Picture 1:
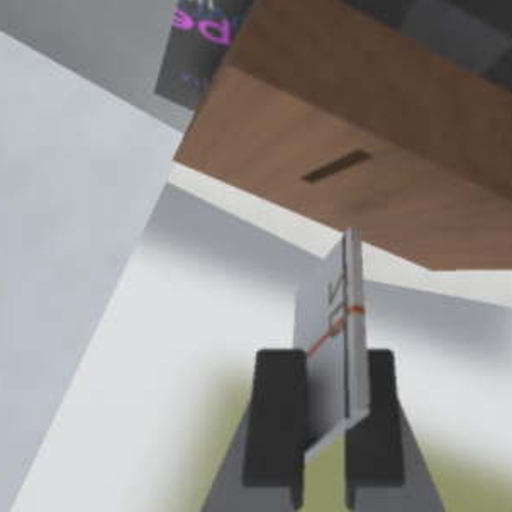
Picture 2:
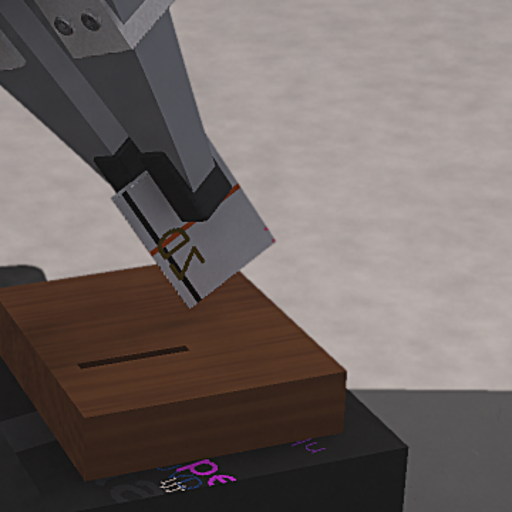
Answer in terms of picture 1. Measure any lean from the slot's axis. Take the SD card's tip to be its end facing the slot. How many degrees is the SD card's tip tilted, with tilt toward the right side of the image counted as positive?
-14°

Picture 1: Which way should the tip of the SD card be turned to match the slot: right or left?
Right

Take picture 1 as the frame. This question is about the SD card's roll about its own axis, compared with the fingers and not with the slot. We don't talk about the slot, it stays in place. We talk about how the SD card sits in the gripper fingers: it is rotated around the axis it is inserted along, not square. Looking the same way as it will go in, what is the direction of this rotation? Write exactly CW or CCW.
CW

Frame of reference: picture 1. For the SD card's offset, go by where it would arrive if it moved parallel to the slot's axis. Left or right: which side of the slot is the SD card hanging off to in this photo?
right

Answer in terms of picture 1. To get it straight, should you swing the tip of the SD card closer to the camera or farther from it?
closer

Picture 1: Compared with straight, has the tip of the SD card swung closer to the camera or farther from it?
farther

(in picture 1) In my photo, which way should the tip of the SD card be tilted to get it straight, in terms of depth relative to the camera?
Toward the camera

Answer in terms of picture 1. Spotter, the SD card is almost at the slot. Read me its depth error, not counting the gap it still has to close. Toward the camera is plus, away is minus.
-31.1 mm

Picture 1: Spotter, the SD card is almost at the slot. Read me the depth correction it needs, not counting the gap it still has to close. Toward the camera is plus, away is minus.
+31.1 mm

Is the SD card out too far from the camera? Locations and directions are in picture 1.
Yes
